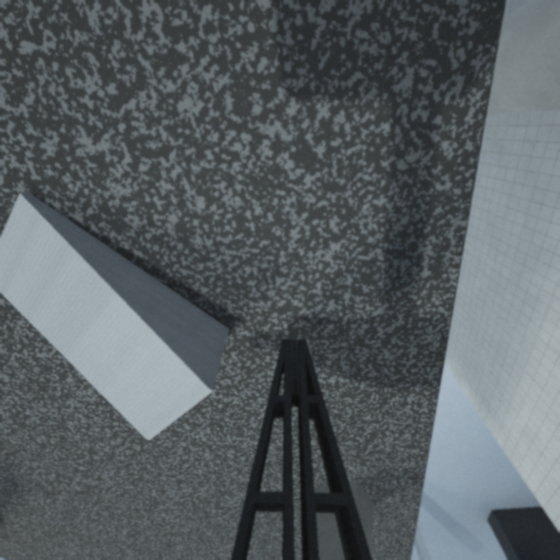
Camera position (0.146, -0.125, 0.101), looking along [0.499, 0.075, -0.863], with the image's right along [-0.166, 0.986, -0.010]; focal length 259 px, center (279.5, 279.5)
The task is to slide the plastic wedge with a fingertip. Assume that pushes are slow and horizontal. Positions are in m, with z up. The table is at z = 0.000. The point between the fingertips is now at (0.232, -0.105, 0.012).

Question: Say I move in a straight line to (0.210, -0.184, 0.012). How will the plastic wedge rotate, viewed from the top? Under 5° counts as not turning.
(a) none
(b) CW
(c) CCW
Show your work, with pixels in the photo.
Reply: The push goes from (293, 347) to (111, 282).
In the photo, it goes mostly left.
The center of mass is at (130, 335).
The push's line passes above the center of mass.
Pushing left, above the center of mass, turns it counterclockwise.
Answer: c
